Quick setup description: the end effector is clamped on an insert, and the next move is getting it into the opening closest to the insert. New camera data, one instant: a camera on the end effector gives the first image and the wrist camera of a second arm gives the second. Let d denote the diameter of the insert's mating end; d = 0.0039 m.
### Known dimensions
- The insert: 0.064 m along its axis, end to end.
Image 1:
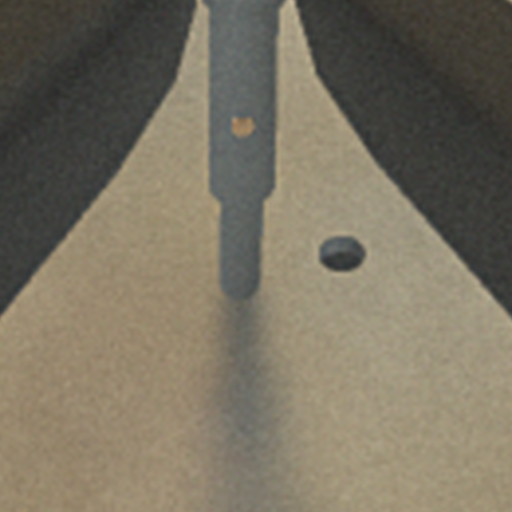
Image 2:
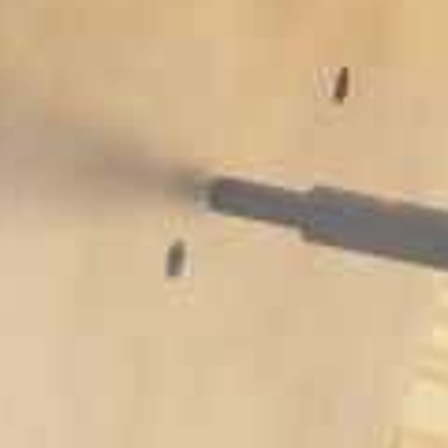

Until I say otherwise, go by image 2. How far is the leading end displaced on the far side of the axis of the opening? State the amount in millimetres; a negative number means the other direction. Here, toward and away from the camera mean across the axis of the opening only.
6

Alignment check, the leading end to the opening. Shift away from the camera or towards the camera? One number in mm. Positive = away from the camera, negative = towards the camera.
-6
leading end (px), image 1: [240, 282]
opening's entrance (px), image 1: [341, 253]
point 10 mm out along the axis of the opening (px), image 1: [341, 163]
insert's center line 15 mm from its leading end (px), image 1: [242, 145]
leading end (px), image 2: [216, 193]
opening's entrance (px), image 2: [175, 260]
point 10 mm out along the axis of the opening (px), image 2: [265, 280]
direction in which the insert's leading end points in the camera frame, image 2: [-0.90, -0.25, 0.37]
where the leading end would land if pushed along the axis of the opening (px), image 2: [214, 193]
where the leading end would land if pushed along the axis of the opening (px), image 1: [240, 284]

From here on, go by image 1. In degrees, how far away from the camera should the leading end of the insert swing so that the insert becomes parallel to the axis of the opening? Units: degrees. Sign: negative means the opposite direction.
-1
